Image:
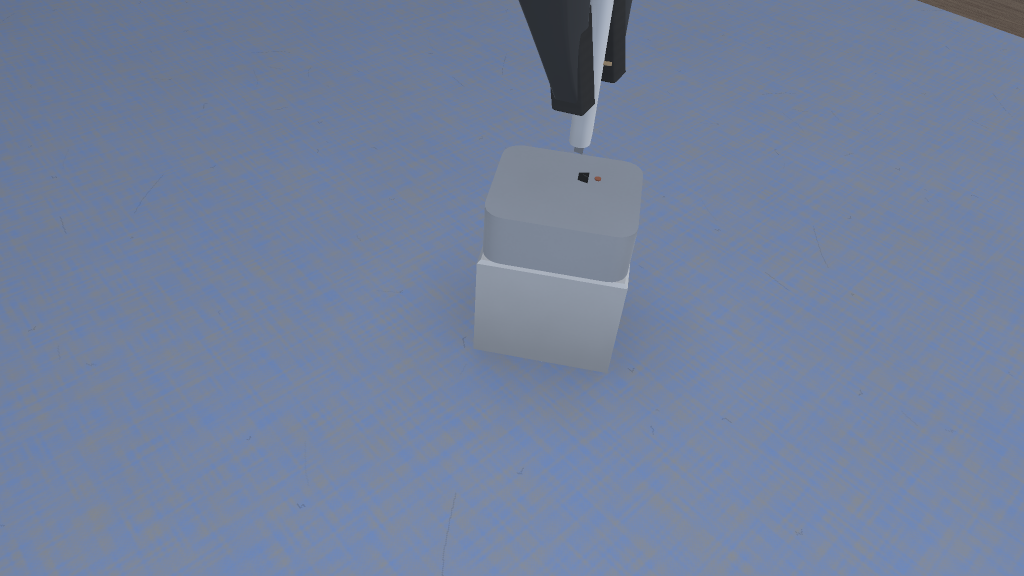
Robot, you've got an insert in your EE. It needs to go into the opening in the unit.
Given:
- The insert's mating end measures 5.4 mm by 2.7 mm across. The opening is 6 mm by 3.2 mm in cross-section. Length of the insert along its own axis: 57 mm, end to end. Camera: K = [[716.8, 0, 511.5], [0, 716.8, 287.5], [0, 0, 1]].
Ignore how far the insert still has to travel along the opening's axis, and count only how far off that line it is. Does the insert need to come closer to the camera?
Yes.
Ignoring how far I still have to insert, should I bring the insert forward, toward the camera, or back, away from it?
I should bring it forward.
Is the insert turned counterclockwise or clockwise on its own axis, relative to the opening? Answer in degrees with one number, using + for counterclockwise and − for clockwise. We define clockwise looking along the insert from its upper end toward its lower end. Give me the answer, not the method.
-1.0
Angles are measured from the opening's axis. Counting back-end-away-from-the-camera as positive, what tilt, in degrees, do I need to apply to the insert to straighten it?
5.9 degrees
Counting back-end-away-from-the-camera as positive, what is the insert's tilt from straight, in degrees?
-5.9 degrees
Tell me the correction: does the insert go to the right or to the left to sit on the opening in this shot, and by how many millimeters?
To the right, 2.6 millimeters
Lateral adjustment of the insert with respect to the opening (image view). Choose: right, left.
Right
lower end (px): [579, 148]
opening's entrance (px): [583, 177]
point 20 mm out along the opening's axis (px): [592, 118]
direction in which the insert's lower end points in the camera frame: [-0.04, 0.65, 0.76]
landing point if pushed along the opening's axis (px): [575, 172]
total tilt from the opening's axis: 5.9°
